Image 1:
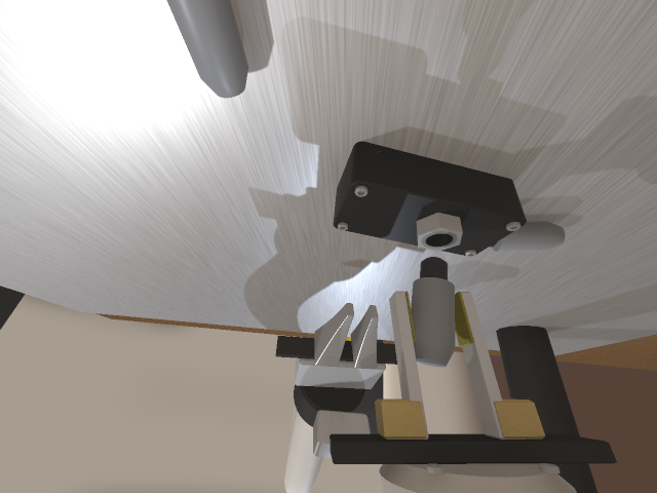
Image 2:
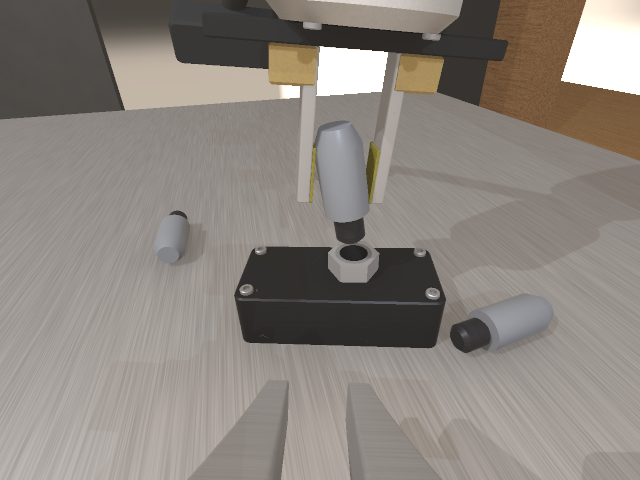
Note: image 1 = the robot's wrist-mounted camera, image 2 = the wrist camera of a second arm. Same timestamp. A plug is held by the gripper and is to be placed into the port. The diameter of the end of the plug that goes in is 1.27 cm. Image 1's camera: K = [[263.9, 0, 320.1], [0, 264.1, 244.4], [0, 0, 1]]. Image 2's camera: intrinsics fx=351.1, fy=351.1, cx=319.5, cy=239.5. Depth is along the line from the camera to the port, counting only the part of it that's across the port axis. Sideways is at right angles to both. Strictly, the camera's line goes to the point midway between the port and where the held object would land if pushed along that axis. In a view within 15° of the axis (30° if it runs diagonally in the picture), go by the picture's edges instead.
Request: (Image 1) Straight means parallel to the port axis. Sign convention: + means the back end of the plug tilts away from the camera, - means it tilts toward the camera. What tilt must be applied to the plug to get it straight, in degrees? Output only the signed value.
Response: +4
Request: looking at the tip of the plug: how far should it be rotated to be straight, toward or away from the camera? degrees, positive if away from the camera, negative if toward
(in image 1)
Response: -4°
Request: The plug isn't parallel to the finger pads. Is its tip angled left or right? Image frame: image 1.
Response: Right
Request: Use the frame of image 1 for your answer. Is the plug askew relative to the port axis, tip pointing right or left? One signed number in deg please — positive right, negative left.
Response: 7
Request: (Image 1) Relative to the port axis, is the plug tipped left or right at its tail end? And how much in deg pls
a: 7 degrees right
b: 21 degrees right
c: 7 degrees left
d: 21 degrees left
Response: c
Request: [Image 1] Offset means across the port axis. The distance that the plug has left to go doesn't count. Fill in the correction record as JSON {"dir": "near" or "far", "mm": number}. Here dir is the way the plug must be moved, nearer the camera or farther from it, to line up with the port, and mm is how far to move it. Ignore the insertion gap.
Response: {"dir": "near", "mm": 2.6}
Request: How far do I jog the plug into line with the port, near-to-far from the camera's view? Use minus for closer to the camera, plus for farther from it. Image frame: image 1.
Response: -2.6 mm
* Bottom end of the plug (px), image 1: (434, 261)
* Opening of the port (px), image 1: (439, 240)
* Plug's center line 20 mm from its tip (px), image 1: (432, 297)
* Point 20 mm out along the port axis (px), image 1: (443, 275)
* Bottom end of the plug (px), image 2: (351, 238)
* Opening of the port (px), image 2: (353, 252)
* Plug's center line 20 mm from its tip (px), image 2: (345, 197)
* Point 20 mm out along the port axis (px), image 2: (354, 214)
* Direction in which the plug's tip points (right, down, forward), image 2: [0.17, 0.83, 0.53]
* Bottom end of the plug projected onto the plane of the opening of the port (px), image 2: (350, 258)
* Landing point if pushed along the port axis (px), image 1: (431, 243)
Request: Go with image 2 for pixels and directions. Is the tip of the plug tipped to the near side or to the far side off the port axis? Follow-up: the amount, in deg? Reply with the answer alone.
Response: 1 degree to the far side
